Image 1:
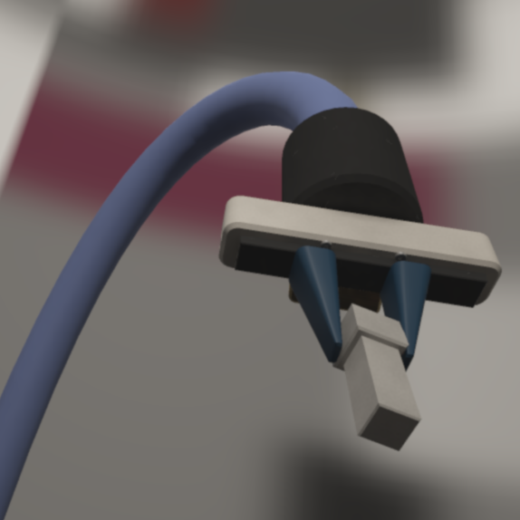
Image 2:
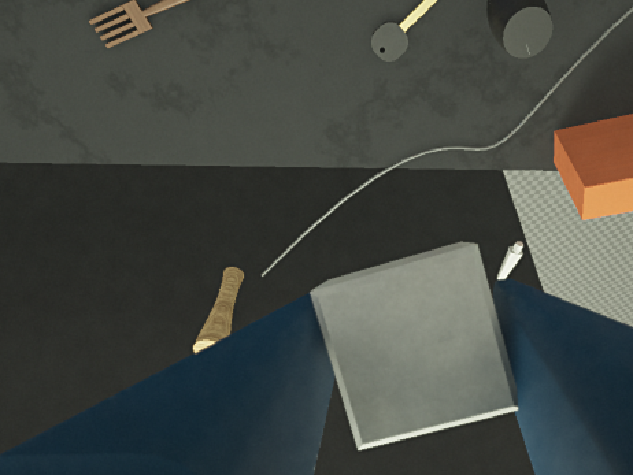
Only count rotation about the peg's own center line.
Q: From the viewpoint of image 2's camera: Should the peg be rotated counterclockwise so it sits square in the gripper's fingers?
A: no
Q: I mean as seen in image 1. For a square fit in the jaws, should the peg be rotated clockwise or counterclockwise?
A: counterclockwise
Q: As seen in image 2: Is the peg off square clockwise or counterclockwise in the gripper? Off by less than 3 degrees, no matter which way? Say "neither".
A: counterclockwise
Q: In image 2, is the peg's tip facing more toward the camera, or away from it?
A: away
